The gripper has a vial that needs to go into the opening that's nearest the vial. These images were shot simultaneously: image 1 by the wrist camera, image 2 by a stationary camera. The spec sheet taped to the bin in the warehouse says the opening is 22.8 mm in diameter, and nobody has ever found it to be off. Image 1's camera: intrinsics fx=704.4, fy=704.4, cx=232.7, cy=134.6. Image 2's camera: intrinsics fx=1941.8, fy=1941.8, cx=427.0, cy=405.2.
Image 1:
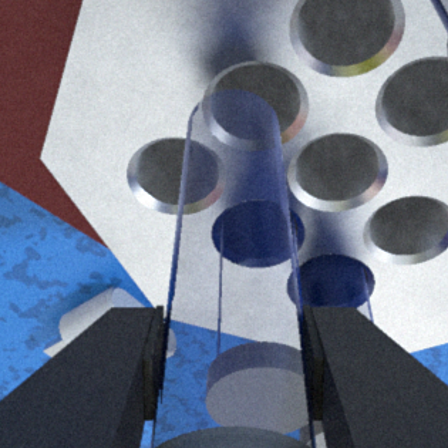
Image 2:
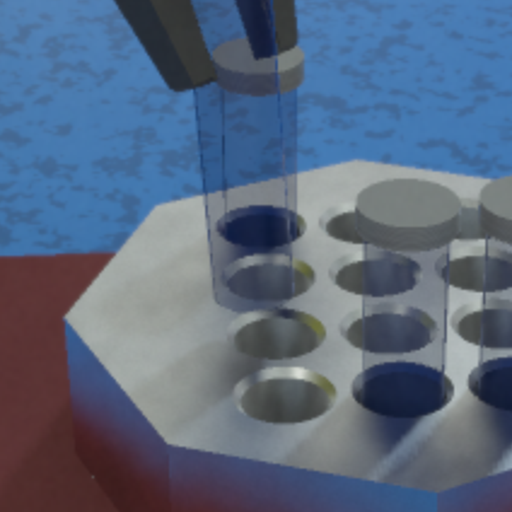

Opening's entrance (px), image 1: [255, 108]
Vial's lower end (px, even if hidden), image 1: [233, 128]
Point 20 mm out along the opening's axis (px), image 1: [257, 156]
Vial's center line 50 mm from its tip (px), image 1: [233, 271]
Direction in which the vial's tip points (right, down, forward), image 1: [0.00, -0.50, 0.87]
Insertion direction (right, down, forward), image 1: [0.01, -0.58, 0.82]
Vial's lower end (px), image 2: [254, 296]
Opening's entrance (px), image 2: [276, 333]
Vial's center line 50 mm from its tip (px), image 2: [238, 118]
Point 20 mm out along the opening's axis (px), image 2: [275, 268]
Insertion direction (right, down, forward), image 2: [-0.03, 0.83, 0.55]
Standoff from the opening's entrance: 12.7 mm
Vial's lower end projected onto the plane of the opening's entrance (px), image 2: [255, 337]
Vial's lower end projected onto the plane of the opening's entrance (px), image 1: [233, 99]
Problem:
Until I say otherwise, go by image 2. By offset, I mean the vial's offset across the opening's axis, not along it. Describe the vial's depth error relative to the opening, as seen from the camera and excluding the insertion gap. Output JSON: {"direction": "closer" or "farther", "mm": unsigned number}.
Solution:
{"direction": "closer", "mm": 2.2}
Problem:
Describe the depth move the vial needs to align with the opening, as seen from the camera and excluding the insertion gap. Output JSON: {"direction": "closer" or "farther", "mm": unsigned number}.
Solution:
{"direction": "farther", "mm": 2.2}
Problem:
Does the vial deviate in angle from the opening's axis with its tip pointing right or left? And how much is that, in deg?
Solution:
Right, 3°
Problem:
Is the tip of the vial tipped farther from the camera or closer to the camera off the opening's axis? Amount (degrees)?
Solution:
Closer, 4°
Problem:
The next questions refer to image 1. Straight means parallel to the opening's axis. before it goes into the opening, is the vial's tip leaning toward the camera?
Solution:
no
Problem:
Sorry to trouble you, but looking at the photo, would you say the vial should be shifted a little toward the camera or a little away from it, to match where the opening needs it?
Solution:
away
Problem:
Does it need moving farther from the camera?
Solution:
Yes.
